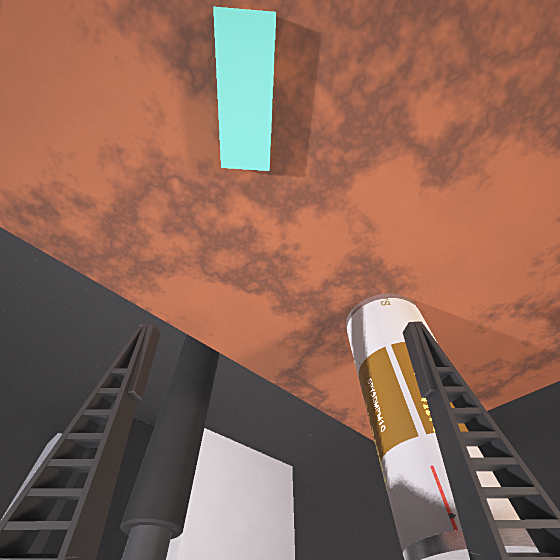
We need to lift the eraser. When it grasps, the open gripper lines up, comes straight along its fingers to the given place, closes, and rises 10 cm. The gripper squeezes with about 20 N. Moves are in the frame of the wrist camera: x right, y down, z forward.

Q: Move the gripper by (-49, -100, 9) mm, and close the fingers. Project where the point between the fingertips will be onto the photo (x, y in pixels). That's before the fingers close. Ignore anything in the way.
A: (172, 103)

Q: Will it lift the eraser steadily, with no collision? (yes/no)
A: yes

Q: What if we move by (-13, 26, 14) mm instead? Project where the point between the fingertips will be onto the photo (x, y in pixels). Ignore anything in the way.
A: (252, 378)

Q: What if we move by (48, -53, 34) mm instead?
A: (371, 218)
